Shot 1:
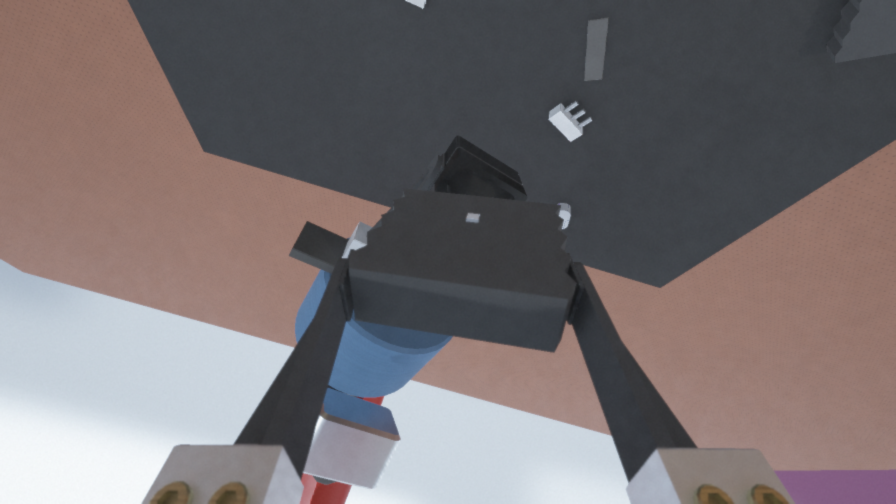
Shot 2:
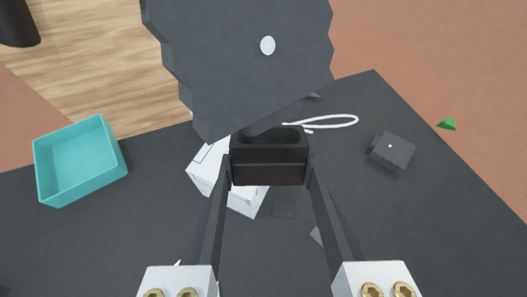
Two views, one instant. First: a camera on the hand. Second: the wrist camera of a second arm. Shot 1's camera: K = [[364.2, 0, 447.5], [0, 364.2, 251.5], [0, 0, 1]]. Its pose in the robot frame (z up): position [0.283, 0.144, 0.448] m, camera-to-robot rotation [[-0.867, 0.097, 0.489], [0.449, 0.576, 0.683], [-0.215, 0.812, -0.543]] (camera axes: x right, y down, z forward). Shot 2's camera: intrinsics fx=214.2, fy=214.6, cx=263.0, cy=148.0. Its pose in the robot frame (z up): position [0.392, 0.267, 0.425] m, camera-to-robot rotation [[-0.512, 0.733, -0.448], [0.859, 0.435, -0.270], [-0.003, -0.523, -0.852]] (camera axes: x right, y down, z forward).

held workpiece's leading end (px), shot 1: (480, 211)
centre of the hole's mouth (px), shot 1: (481, 195)
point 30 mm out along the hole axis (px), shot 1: (488, 237)
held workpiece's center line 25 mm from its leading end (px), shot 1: (471, 241)
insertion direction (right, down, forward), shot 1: [-0.01, -0.61, 0.79]
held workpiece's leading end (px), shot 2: (269, 119)
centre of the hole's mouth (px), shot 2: (268, 135)
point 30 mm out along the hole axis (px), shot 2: (270, 67)
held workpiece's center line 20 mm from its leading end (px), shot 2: (258, 72)
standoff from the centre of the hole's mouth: 9 mm
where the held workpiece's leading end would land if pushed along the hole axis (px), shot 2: (269, 138)
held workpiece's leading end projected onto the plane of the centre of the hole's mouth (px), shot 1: (478, 199)

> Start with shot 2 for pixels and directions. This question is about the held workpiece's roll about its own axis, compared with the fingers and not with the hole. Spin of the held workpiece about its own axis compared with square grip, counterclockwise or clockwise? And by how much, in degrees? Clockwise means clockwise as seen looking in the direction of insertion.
0.6° clockwise

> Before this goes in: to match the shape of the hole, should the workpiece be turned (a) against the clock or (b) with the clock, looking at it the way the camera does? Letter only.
b

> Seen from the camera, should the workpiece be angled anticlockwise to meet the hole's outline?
No

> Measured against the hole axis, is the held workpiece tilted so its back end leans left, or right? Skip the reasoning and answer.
left

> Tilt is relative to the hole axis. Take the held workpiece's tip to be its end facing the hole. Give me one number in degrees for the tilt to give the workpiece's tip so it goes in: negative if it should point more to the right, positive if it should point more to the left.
+13.5°

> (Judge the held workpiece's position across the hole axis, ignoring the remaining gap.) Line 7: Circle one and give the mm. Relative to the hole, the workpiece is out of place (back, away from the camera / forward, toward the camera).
Forward, toward the camera, 2 mm

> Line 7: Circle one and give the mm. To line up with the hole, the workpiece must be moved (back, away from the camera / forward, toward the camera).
Back, away from the camera, 2 mm

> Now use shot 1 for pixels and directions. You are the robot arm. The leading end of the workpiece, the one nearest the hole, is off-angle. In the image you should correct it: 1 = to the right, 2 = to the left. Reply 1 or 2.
2

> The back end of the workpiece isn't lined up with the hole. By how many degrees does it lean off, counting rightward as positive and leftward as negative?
-10.0°
